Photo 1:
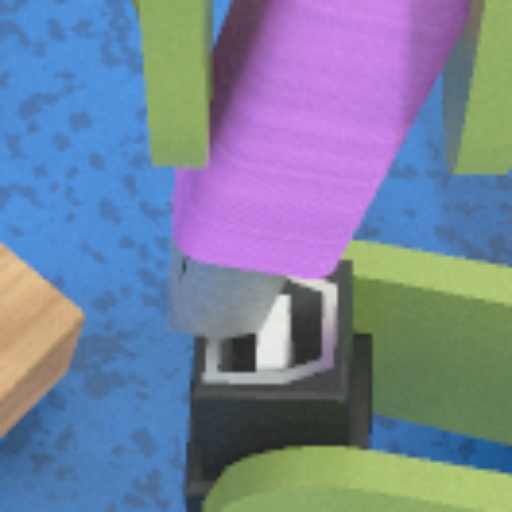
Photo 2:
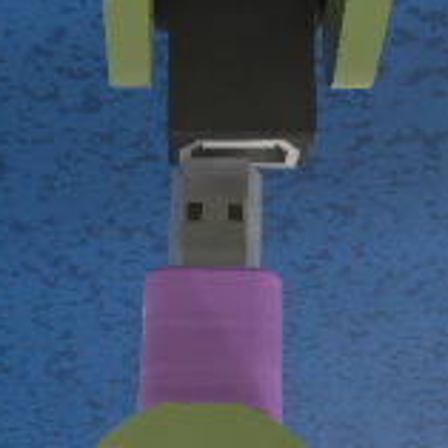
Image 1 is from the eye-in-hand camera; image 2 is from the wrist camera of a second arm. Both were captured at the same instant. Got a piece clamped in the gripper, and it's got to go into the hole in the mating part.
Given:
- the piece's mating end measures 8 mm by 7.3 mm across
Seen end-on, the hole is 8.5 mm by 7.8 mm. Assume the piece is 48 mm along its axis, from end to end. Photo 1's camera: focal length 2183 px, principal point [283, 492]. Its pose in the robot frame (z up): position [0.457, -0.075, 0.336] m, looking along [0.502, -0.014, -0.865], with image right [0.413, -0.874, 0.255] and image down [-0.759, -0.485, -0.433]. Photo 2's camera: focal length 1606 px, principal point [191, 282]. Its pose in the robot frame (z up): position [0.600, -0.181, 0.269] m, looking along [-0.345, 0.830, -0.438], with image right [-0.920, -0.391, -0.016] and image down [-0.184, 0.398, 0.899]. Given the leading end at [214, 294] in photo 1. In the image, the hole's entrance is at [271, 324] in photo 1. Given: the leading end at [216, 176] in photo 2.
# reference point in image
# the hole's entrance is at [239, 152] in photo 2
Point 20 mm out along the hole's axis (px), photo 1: [258, 172]
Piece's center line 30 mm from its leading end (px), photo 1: [325, 53]
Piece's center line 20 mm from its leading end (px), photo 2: [211, 381]
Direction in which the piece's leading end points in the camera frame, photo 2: [0.03, -0.89, 0.45]
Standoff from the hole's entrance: 1.2 mm
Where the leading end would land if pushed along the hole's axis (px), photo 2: [216, 164]
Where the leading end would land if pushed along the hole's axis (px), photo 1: [215, 302]
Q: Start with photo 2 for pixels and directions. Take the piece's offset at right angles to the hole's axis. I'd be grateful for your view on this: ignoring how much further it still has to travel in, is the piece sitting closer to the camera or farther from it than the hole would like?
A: farther
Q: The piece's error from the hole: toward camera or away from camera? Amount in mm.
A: Away from camera, 4.4 mm.
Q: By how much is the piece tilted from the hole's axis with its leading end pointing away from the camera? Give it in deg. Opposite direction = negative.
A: 18
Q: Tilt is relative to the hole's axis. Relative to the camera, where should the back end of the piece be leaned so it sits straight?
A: Away from the camera
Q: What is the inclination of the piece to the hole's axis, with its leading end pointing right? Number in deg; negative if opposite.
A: 1
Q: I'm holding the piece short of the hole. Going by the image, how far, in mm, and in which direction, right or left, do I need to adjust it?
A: 2.0 mm, right
